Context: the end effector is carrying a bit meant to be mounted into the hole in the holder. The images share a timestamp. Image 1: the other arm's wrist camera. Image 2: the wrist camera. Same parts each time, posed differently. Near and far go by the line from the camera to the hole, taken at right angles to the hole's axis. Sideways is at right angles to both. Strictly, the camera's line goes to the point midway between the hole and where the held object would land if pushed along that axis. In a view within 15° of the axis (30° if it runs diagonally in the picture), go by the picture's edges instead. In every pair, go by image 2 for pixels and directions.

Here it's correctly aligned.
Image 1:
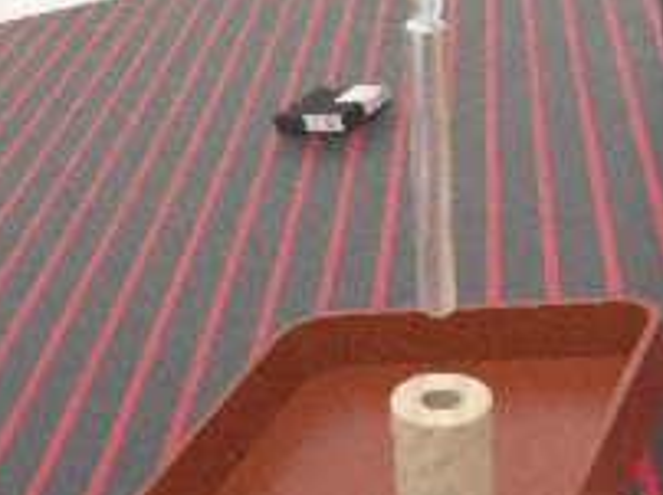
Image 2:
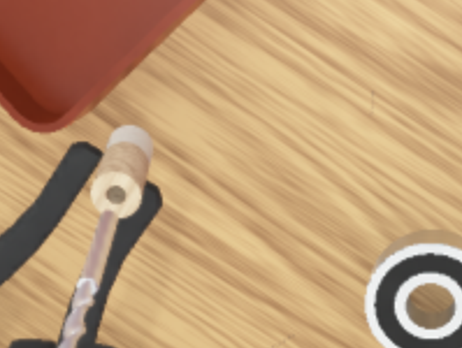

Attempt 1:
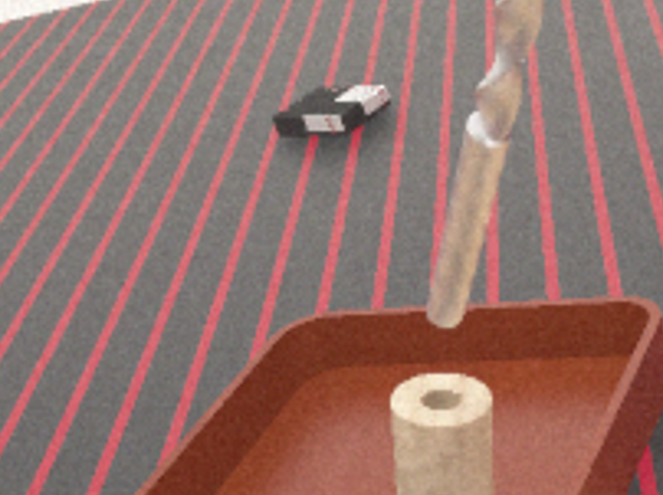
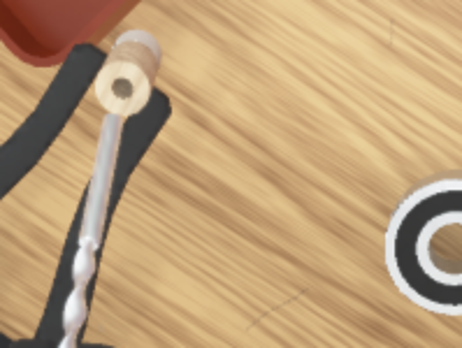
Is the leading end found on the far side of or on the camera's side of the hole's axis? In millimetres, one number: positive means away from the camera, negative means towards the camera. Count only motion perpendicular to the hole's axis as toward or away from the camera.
2

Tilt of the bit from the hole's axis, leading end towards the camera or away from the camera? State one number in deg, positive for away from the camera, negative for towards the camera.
-29

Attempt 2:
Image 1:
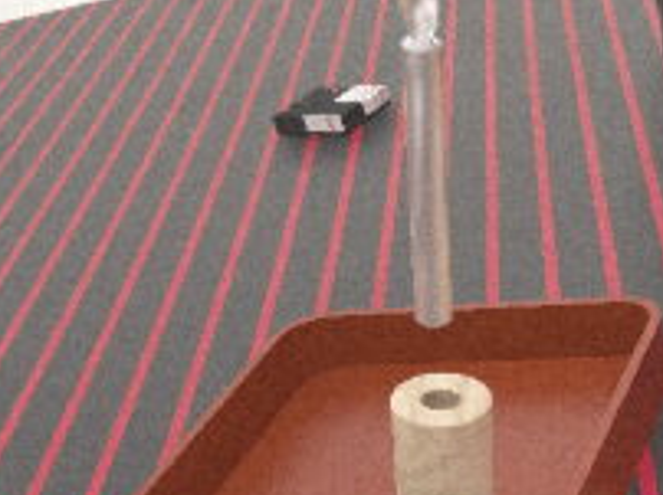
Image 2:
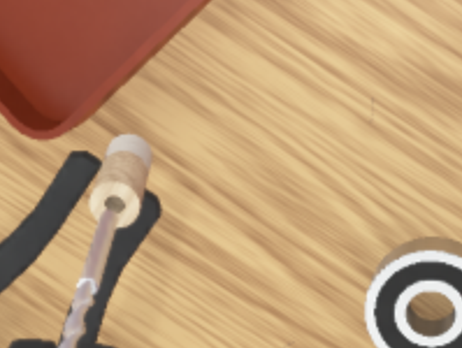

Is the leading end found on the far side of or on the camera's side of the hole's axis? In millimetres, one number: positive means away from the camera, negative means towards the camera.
-1

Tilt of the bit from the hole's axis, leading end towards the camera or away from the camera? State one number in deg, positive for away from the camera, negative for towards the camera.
0
